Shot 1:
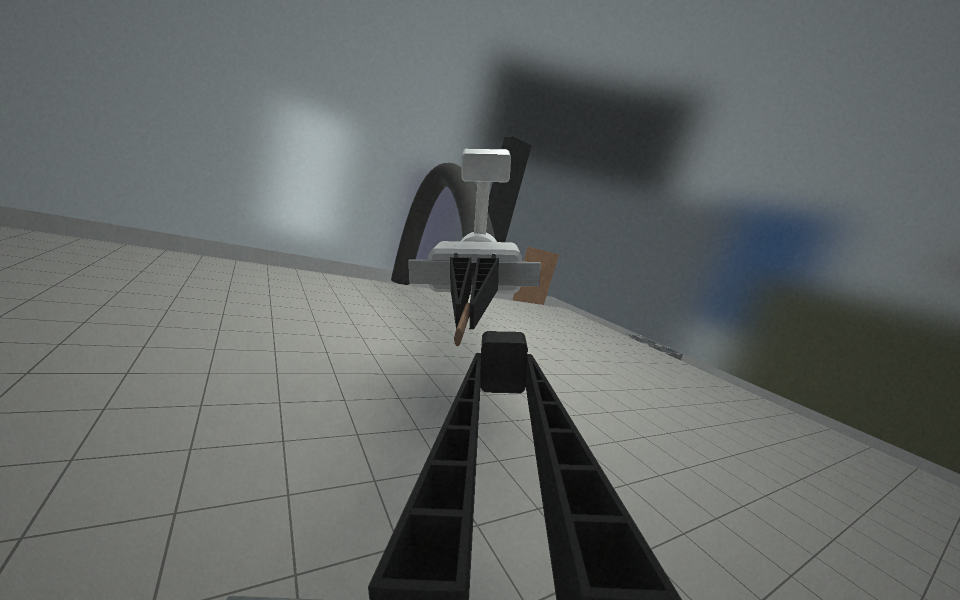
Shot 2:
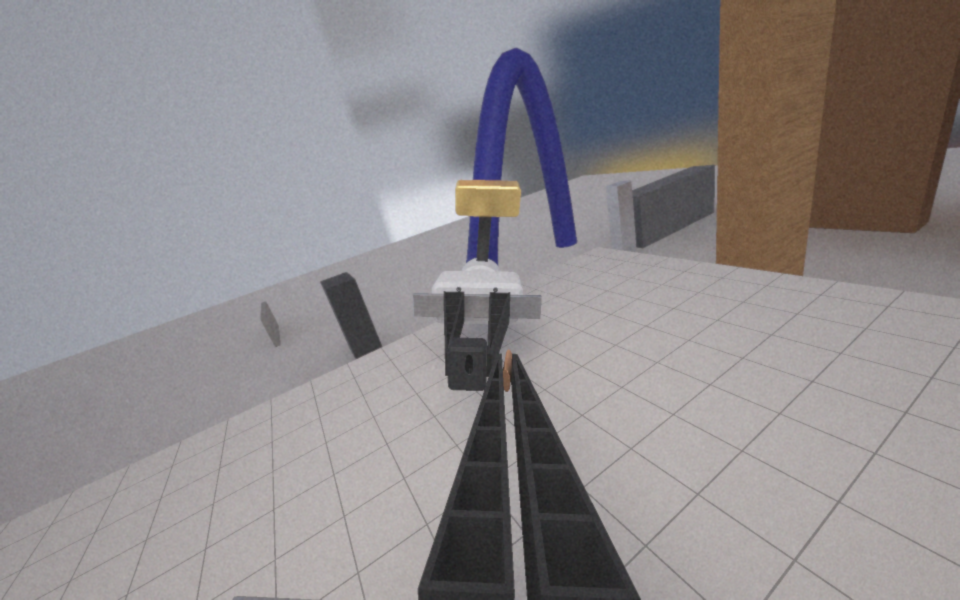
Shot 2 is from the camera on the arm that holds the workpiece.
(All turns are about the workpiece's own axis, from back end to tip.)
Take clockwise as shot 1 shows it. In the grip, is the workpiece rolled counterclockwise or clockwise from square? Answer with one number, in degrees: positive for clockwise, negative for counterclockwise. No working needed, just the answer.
6
